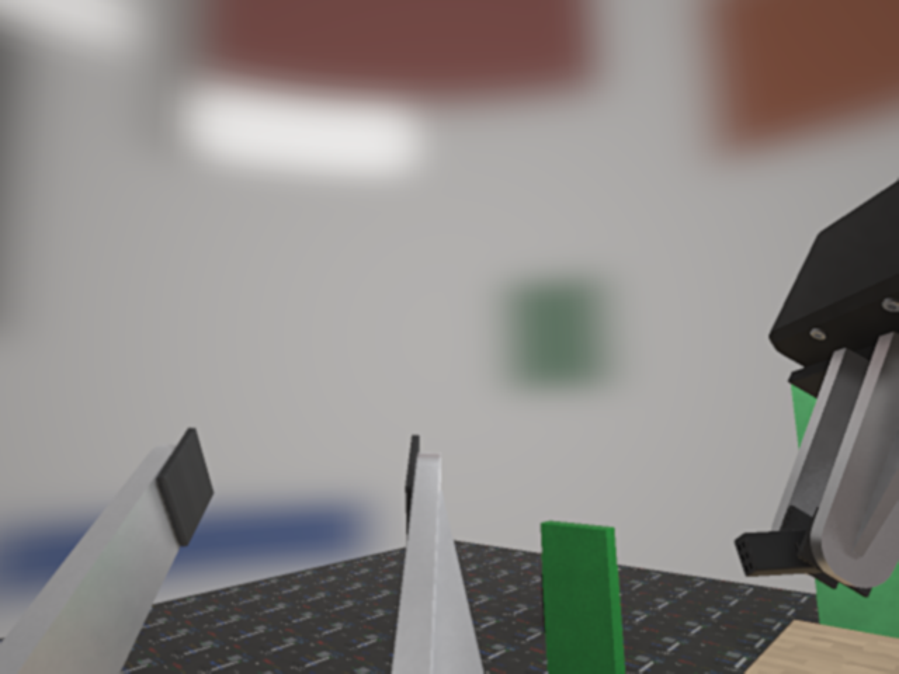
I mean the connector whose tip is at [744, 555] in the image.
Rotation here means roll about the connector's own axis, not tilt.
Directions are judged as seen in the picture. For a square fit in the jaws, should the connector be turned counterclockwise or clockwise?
clockwise
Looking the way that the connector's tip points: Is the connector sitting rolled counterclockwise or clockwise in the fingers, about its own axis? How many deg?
21° clockwise
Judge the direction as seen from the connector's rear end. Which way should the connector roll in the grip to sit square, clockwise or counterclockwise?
counterclockwise
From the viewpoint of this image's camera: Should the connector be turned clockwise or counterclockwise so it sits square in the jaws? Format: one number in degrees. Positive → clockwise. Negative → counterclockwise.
21
